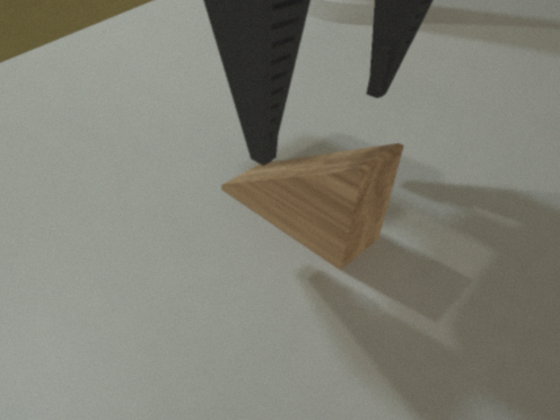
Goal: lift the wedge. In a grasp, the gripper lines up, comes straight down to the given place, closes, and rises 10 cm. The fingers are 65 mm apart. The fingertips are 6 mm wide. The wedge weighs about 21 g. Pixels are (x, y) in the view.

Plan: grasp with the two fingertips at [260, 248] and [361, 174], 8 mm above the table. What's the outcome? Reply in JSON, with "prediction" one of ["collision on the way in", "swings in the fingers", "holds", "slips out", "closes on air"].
{"prediction": "holds"}
